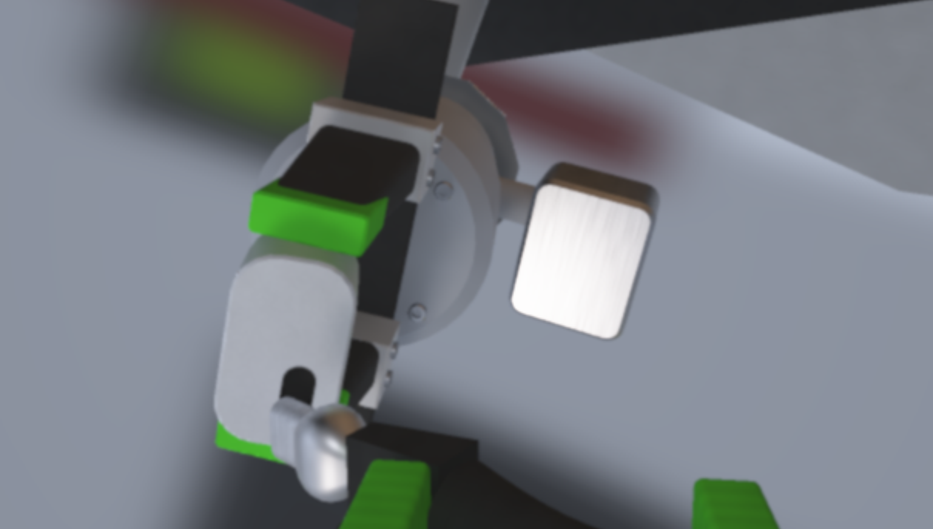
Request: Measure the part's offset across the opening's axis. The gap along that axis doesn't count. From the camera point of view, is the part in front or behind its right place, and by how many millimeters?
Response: In front, 0.7 mm

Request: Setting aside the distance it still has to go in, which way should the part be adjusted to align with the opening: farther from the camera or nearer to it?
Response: Farther

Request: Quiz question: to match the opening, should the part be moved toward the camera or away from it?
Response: Away from it

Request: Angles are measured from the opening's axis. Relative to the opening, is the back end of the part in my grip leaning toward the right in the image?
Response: Yes

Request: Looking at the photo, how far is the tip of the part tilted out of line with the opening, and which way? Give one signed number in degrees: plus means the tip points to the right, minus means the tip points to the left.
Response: -43°

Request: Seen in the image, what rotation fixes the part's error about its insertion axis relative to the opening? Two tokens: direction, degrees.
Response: clockwise 11

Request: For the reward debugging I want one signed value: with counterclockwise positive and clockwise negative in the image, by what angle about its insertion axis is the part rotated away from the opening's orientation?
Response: 11°

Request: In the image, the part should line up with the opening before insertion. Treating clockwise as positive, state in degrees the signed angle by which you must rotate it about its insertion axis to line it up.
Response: +11°

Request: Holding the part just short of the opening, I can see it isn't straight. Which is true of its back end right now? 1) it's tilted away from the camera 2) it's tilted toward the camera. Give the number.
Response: 2

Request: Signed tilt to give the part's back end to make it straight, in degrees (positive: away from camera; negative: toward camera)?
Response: +16°

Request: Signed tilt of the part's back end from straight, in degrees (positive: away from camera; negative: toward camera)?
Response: -16°

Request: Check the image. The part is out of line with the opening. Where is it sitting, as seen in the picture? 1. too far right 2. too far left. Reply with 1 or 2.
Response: 2

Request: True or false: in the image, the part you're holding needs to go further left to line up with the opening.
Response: False
